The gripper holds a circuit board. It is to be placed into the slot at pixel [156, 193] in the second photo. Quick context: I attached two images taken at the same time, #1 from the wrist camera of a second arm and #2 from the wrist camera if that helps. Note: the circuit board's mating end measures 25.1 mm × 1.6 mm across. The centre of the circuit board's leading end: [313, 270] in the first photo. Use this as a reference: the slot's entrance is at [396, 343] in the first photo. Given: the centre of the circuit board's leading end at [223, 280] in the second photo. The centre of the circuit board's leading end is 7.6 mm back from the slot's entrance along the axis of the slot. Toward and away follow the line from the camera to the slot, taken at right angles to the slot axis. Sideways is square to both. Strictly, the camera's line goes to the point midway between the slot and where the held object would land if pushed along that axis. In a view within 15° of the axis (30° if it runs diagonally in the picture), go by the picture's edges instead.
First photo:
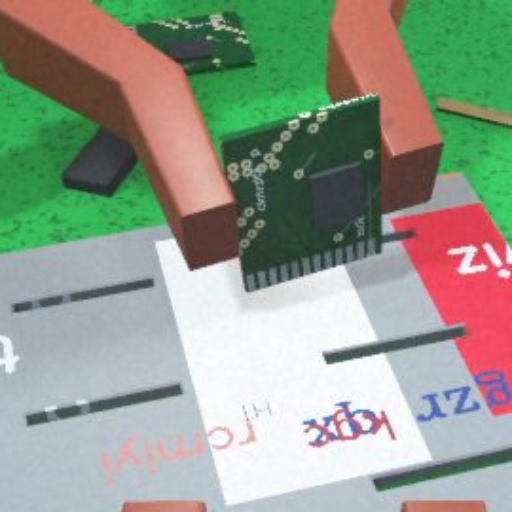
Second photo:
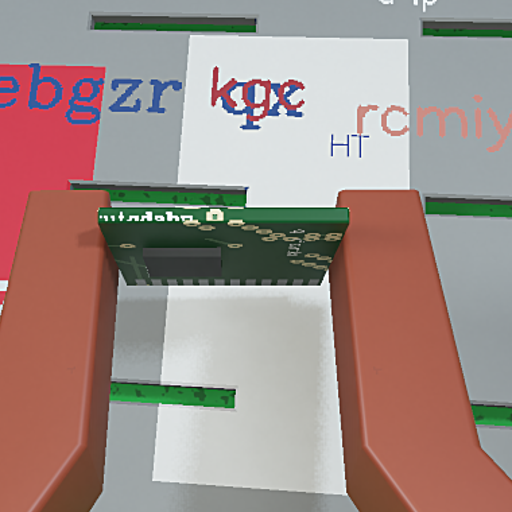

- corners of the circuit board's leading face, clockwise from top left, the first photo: [244, 288], [378, 248], [382, 253], [246, 294]
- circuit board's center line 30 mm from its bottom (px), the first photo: [300, 118]
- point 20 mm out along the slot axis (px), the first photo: [405, 252]
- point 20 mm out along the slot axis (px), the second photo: [134, 145]
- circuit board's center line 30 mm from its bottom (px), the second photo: [223, 215]
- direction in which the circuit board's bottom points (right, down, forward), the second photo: [0.02, 0.35, 0.94]
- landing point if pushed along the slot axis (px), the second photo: [227, 291]
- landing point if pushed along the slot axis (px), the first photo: [313, 303]
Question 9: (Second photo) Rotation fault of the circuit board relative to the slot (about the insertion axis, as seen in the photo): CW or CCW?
CCW
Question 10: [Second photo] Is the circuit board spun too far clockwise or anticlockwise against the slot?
anticlockwise
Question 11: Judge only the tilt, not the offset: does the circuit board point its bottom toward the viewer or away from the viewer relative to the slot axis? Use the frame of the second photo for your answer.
away
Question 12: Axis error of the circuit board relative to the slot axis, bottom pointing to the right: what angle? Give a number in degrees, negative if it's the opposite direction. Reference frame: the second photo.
-4
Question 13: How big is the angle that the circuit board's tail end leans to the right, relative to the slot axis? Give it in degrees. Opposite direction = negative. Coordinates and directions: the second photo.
4
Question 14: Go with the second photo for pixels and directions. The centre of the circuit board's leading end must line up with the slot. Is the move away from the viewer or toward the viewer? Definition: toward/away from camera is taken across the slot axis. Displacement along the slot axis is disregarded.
away
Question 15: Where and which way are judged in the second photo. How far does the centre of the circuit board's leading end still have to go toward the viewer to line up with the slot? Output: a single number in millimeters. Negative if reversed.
-17.2
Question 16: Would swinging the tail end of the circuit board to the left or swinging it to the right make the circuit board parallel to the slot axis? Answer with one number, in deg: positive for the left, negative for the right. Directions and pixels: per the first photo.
-4
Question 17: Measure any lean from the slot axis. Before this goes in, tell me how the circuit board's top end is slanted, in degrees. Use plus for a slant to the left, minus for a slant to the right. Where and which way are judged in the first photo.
+4°
